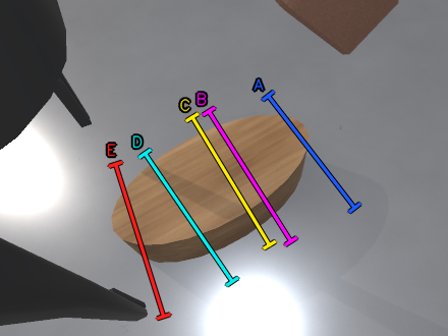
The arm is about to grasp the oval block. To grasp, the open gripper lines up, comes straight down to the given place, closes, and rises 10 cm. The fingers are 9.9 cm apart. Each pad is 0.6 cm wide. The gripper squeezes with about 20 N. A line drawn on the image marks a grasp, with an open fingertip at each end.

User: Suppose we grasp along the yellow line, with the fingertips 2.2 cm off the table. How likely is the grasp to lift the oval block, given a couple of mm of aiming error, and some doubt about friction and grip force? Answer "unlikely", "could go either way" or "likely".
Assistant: likely
